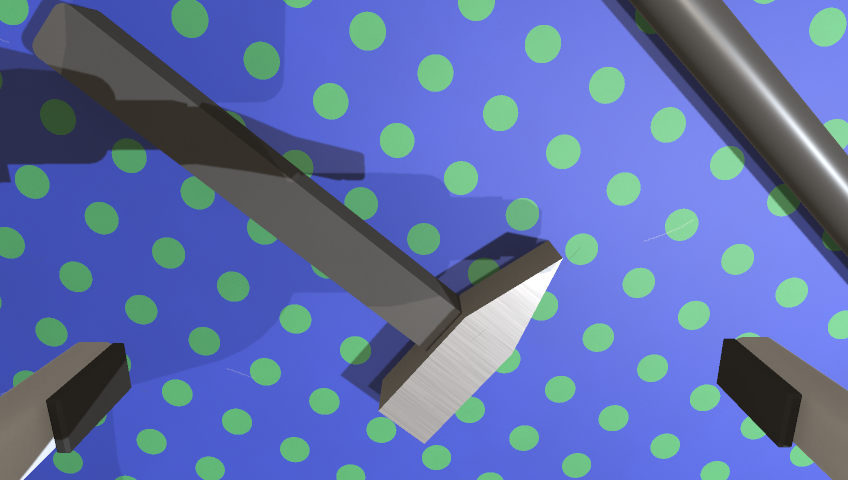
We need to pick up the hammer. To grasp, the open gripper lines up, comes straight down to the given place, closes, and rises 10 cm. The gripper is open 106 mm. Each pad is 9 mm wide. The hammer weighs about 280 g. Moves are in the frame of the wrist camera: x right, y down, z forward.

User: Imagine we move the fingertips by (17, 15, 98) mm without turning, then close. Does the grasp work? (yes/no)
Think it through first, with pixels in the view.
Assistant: Open fingertips: (322, 344) and (620, 342)
Their height above the table: 19 mm
Way in: clear.
The fingers overlap it by 3 mm from their tips.
Width at the pads: 32 mm
Once gripped, the pads press on it about 5° from head-on.
Weight: about 280 g
Center of mass: (440, 331), 12 mm horizontally from the middle of where it's gripped
The pads can hold that.
Answer: yes

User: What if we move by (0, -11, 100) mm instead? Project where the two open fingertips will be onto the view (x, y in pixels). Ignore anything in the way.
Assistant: (276, 273) and (571, 271)

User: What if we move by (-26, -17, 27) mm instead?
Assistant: (78, 263) and (541, 260)

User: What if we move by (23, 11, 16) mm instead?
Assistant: (278, 401) and (788, 397)

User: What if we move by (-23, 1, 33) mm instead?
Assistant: (104, 336) and (548, 333)

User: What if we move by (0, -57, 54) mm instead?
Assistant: (232, 113) and (615, 111)

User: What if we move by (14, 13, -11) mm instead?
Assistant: (181, 459) and (845, 454)
